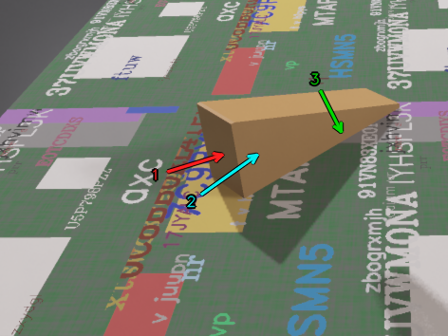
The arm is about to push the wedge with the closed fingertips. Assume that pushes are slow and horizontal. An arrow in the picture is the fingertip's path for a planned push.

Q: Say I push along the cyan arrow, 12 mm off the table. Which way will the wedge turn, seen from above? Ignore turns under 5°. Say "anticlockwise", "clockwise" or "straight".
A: straight

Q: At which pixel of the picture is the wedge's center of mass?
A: (285, 129)

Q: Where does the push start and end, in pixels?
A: From (201, 194) to (256, 155)
